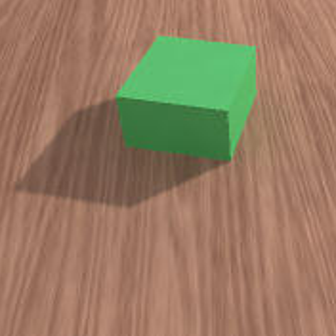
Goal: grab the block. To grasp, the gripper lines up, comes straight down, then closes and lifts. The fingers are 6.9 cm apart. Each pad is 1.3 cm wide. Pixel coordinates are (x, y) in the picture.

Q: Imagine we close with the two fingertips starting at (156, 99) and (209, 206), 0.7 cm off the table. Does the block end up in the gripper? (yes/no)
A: no
